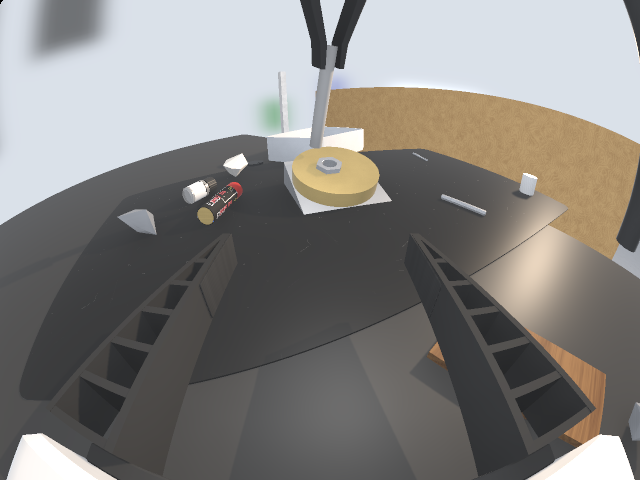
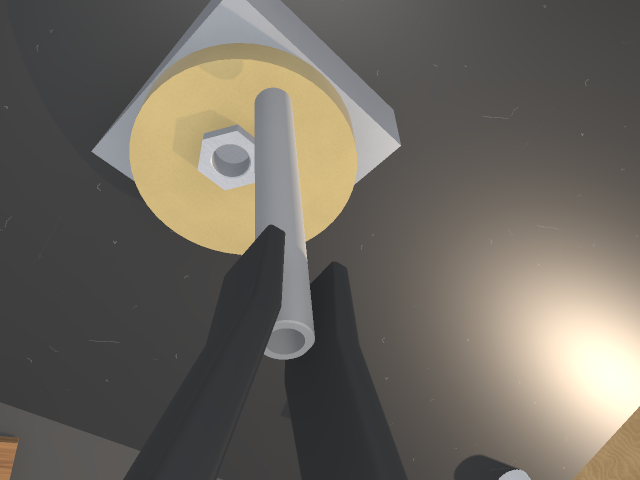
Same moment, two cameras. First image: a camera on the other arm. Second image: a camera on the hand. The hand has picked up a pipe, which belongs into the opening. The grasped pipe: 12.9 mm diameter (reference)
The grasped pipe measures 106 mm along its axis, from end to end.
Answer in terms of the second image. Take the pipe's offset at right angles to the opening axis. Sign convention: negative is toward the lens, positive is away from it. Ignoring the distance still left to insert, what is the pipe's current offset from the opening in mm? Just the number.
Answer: -27.6
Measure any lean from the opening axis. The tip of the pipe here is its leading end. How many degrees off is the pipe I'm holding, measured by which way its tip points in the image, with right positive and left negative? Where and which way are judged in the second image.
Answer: -3°
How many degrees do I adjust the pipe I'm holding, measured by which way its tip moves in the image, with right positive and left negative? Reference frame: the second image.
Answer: 3°
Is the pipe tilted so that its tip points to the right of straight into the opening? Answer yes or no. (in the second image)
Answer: no
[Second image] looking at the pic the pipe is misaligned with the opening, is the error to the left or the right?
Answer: to the right
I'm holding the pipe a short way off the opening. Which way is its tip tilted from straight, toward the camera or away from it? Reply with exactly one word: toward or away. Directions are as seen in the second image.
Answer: toward
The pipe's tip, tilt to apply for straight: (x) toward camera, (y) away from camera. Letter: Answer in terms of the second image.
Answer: y
